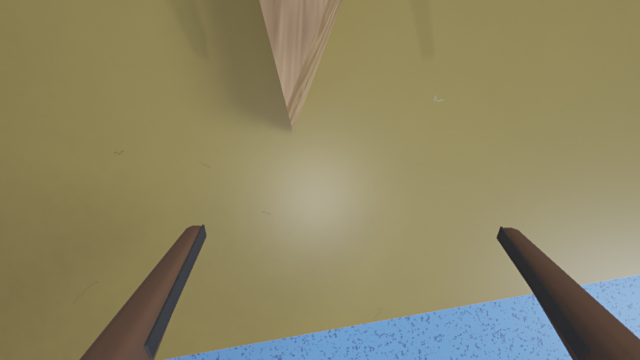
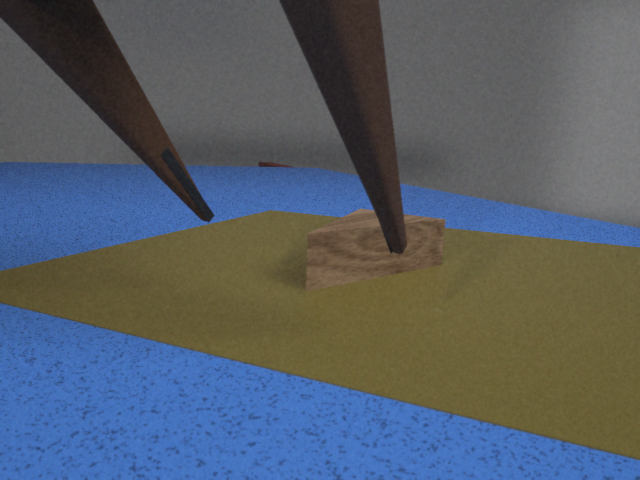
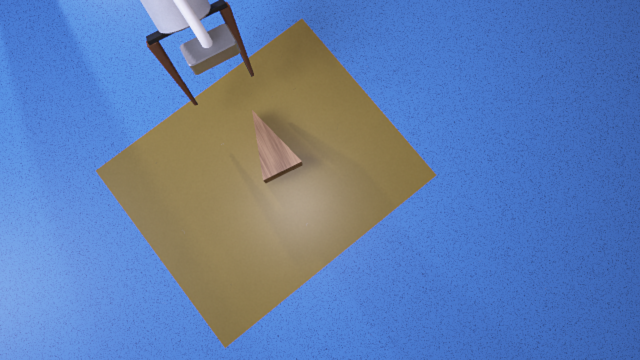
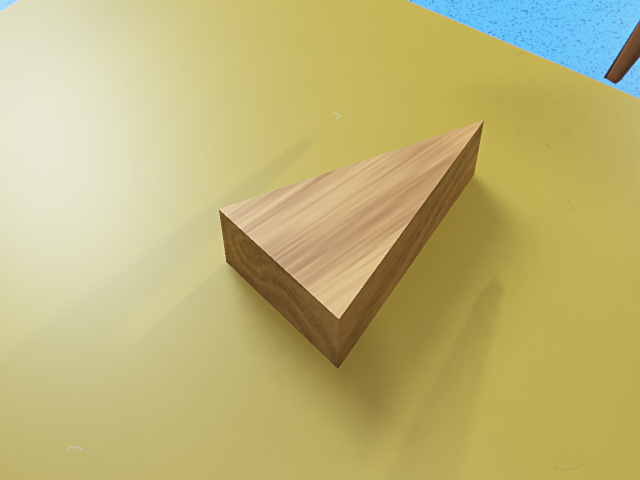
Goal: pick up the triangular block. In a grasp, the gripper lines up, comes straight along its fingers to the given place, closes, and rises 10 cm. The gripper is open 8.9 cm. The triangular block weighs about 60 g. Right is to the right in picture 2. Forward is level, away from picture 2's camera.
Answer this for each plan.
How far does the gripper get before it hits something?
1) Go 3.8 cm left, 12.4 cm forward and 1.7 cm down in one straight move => About 8.3 cm
